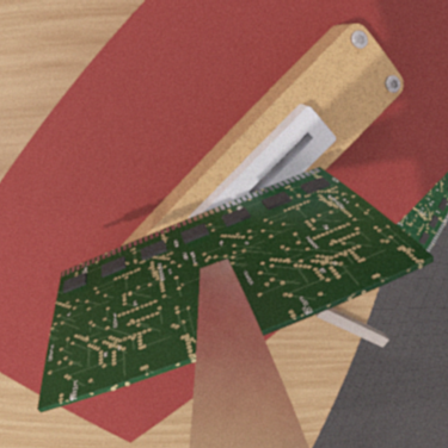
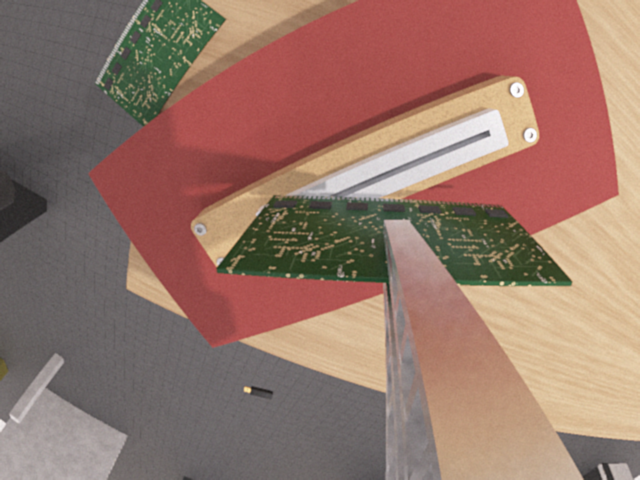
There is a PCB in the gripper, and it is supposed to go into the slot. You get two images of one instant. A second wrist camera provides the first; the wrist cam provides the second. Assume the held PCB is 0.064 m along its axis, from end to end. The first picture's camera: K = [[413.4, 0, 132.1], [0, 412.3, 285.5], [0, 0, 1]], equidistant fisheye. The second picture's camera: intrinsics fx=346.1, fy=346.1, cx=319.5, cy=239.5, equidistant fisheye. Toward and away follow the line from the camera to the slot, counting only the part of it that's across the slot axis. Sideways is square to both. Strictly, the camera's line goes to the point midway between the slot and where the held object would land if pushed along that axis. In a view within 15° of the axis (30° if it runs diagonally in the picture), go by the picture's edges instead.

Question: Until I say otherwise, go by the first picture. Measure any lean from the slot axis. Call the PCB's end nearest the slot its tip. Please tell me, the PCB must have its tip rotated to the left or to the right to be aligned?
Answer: To the right.

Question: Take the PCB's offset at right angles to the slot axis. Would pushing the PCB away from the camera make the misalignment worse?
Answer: No

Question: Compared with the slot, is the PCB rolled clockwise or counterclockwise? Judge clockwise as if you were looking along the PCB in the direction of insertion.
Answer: clockwise

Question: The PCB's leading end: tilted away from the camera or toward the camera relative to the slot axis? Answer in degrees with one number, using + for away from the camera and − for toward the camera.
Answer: -2
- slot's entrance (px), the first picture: [210, 235]
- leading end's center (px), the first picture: [190, 219]
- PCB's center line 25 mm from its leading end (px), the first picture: [205, 254]
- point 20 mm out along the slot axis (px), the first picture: [220, 261]
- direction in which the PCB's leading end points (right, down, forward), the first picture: [-0.04, -0.54, 0.84]
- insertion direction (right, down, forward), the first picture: [0.01, -0.52, 0.85]
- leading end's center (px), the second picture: [390, 200]
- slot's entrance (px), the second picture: [380, 177]
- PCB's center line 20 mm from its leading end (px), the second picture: [393, 217]
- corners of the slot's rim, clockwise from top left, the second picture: [276, 219], [486, 130], [488, 137], [280, 224]
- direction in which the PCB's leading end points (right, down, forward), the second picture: [0.12, -0.42, 0.90]
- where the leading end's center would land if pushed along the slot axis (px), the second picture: [389, 198]
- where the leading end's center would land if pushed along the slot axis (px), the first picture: [190, 217]

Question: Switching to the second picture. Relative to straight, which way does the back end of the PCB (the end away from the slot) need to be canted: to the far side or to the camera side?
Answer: Far side

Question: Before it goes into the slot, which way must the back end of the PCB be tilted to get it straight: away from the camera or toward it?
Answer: The back end must be tilted 3° away from the camera.
